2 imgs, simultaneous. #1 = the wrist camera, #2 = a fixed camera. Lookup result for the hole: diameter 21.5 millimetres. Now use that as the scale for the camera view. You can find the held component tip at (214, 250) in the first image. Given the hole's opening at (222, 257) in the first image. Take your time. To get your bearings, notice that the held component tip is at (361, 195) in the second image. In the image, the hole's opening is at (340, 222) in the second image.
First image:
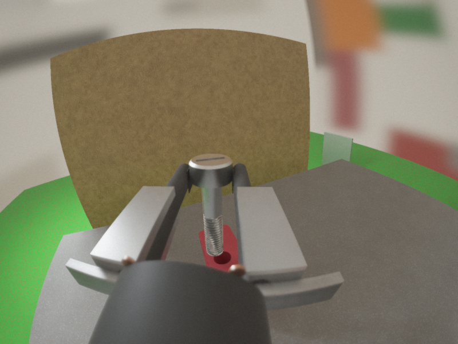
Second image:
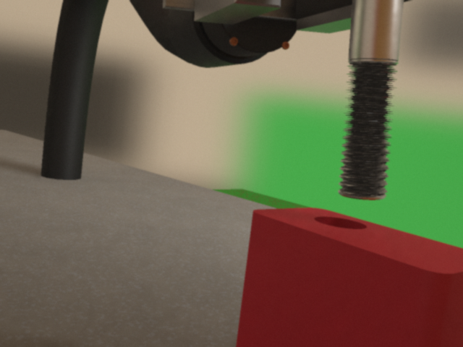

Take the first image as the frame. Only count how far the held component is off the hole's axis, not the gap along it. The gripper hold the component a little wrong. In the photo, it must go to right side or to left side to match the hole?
Right side
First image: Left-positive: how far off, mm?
7 mm
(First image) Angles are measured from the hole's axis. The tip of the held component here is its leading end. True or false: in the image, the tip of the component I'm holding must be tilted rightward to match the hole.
True
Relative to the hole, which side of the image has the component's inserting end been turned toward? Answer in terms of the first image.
Left
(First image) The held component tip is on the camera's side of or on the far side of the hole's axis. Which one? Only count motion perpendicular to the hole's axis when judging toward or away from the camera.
Far side
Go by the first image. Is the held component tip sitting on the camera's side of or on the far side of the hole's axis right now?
Far side
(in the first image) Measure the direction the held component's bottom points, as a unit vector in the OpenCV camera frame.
[0.00, 0.92, 0.38]
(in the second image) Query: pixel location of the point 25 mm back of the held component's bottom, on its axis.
(366, 135)
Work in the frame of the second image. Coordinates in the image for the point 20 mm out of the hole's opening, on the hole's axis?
(347, 174)
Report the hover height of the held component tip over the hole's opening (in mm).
12
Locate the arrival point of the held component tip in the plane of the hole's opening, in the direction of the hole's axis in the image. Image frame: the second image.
(357, 223)
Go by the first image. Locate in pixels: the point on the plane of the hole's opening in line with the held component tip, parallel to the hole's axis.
(216, 257)
